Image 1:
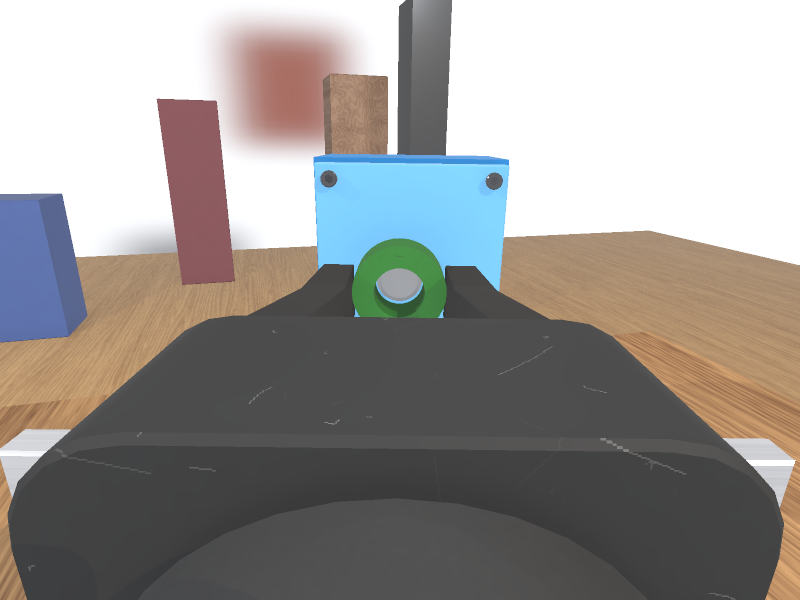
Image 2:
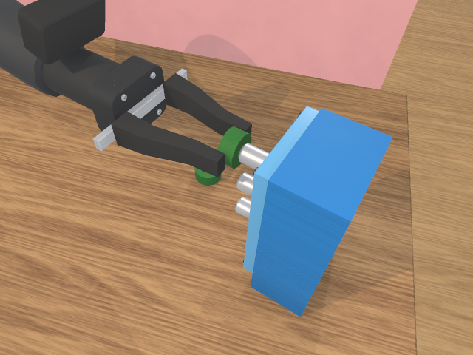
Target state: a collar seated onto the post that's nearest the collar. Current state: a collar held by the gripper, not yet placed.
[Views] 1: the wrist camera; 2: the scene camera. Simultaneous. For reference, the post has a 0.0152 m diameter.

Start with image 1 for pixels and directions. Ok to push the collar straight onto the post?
Yes. It's lined up and straight, so guide it straight on.
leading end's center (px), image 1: (399, 281)
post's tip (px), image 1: (399, 280)
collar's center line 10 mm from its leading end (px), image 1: (399, 290)
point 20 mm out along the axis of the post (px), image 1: (399, 299)
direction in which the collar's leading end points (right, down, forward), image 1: [0.00, -0.32, 0.95]
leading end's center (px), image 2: (241, 151)
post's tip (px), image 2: (242, 151)
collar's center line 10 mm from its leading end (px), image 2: (230, 146)
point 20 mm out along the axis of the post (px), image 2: (220, 141)
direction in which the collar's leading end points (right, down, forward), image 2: [0.85, 0.43, -0.31]
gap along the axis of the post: 0.5 mm
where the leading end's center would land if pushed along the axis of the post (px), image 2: (242, 151)
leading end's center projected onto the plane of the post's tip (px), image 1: (399, 280)
